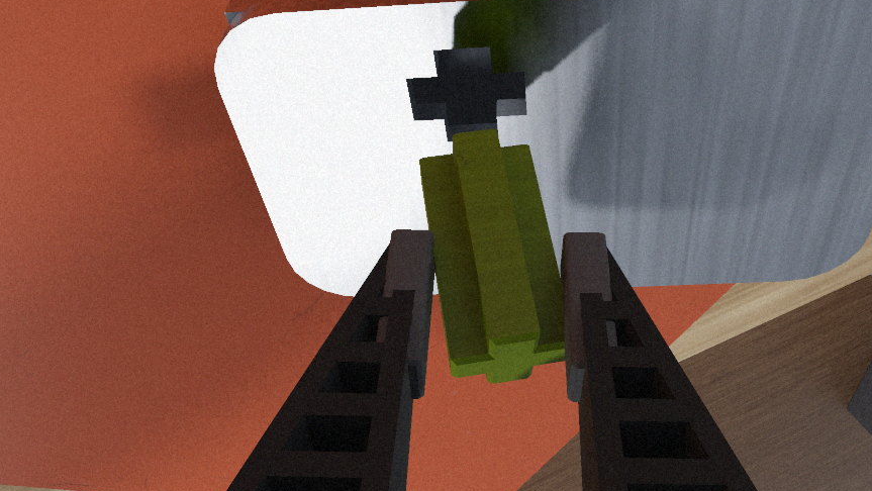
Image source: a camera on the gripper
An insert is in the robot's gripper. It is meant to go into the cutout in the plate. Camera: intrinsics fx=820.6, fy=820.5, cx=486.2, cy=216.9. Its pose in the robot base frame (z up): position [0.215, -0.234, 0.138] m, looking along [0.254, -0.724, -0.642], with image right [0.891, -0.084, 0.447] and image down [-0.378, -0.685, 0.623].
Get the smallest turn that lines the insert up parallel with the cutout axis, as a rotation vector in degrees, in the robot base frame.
[-13, -10, -7]

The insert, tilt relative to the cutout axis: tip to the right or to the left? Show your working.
Tip at [473, 160]
30 mm back along its center line: [509, 347]
If it were straight, that would be at [466, 323]
The difference has a component of 46.6 px to the right
At about 7.78 px/mm, that's 46.6 / 7.78 = 6.0 mm
Its back end leans asin(6.0 / 30) = 12° that way, so its tip points to the left
=> left

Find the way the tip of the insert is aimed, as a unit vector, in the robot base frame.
[0.30, 0.25, -0.92]

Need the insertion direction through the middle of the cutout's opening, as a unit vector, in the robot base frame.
[0.47, 0.00, -0.88]

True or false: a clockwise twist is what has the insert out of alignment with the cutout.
True

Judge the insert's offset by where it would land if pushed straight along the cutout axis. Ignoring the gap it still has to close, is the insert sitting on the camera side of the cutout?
No

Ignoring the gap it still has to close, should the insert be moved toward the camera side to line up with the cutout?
Yes

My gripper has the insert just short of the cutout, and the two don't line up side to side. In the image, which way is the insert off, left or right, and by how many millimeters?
Right, 1.4 mm

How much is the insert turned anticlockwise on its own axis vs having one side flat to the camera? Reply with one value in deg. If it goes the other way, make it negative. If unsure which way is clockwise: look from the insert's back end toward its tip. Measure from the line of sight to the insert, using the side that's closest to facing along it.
-6

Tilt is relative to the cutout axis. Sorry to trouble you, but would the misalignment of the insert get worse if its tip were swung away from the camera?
No

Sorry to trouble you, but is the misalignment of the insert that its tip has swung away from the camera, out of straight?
No

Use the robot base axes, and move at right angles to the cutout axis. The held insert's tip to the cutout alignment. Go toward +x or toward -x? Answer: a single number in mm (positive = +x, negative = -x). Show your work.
Move to the right ≈ -1.4 mm, along [0.88, -0.14, 0.46]
Move further from the camera ≈ -1.4 mm, along [-0.12, -0.99, -0.06]
x: -1.4 × 0.88 + -1.4 × -0.12 = -1.1 mm
=> -1.1

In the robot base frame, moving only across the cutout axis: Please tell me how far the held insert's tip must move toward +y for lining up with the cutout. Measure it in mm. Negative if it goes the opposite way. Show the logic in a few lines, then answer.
Move to the right ≈ -1.4 mm, along [0.88, -0.14, 0.46]
Move further from the camera ≈ -1.4 mm, along [-0.12, -0.99, -0.06]
y: -1.4 × -0.14 + -1.4 × -0.99 = 1.6 mm
=> 1.6

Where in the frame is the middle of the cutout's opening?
[467, 97]

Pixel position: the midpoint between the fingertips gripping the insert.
[497, 249]

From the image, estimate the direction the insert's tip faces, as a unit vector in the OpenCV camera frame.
[-0.17, -0.86, 0.48]

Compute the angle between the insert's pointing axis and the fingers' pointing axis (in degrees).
19°

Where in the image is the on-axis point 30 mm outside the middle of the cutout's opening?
[459, 237]

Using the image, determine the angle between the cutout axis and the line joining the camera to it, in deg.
38°

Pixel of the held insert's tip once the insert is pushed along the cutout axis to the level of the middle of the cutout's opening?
[475, 104]
